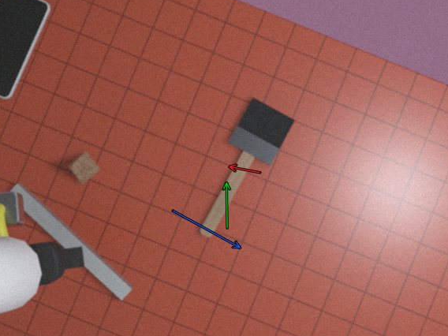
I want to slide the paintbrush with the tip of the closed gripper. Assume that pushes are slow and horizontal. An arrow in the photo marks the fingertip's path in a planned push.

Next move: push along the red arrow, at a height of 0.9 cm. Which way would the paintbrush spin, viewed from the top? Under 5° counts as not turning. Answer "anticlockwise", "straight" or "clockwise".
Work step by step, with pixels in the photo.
The push goes from (260, 172) to (229, 166).
In the photo, it goes mostly left.
The center of mass is at (249, 154).
The push's line passes below the center of mass.
Pushing left, below the center of mass, turns it clockwise.
Answer: clockwise
